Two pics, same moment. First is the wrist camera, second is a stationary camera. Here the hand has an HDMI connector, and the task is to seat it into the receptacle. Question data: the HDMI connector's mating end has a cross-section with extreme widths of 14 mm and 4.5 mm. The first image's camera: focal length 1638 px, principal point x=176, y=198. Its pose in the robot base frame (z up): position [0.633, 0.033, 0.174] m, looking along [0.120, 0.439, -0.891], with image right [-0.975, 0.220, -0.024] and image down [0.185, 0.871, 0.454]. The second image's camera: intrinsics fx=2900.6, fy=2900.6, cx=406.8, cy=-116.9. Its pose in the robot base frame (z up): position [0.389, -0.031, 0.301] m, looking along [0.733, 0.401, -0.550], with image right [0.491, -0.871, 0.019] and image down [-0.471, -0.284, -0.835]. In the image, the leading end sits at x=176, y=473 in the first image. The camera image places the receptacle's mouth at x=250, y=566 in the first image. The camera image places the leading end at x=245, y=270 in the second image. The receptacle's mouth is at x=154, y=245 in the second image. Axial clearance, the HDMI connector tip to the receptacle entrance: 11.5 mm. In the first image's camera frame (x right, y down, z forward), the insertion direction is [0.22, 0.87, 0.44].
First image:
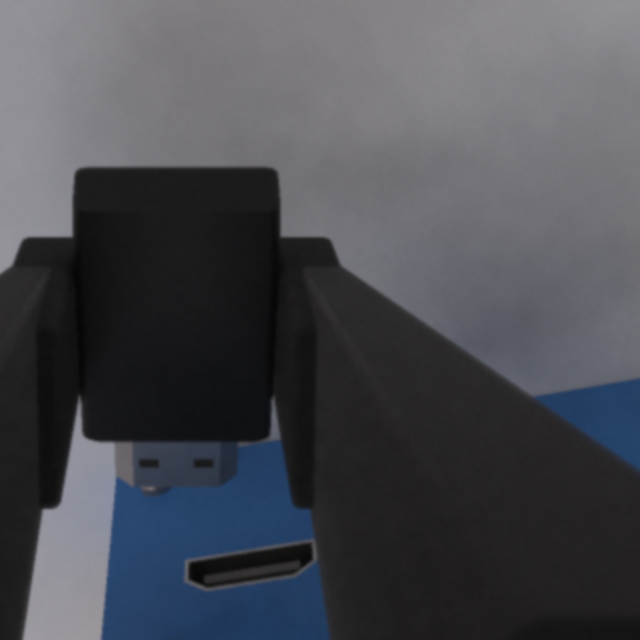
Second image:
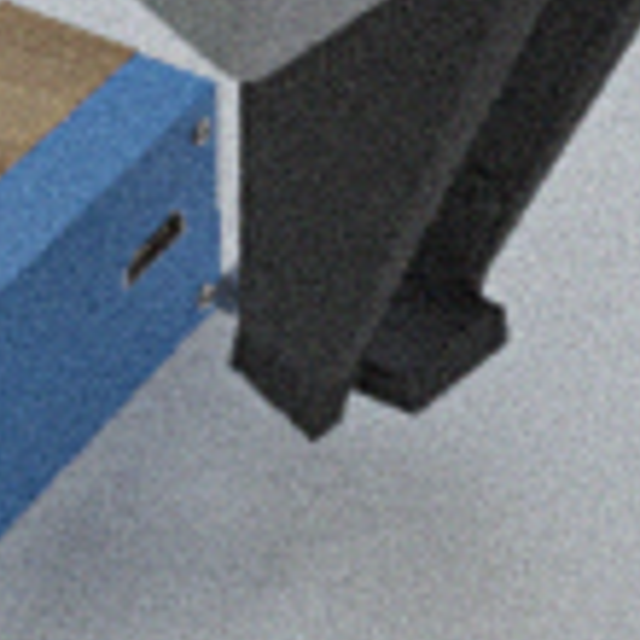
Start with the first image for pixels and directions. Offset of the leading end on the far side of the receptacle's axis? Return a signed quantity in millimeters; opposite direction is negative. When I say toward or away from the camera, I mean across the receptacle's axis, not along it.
5.4

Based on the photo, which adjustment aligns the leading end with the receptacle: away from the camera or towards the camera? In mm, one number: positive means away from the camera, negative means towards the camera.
-5.4

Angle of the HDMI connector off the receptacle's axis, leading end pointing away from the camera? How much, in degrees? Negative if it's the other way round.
14

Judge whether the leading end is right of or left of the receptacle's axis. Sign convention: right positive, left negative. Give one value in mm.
-5.5

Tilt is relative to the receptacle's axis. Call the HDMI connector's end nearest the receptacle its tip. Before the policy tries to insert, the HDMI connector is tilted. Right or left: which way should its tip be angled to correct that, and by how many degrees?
Right, 10 degrees

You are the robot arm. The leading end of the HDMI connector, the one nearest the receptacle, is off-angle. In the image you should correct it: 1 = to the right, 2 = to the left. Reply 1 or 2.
1

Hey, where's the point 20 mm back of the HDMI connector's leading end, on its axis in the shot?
x=176, y=349

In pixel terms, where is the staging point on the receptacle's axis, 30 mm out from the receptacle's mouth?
x=194, y=351

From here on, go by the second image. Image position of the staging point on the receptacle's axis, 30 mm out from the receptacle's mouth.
x=332, y=316

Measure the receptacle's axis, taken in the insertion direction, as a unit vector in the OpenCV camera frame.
[-0.87, -0.28, 0.40]

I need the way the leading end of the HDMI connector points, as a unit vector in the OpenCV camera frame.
[-0.73, -0.20, 0.66]

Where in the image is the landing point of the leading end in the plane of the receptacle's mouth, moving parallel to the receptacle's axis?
x=179, y=244

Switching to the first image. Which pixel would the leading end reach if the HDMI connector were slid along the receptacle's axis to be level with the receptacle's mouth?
x=197, y=550

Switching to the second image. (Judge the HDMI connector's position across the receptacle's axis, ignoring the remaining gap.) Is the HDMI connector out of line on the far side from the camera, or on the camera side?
On the far side from the camera, 7.5 mm.

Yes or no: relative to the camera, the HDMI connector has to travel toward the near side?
Yes

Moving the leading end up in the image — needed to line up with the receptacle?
no
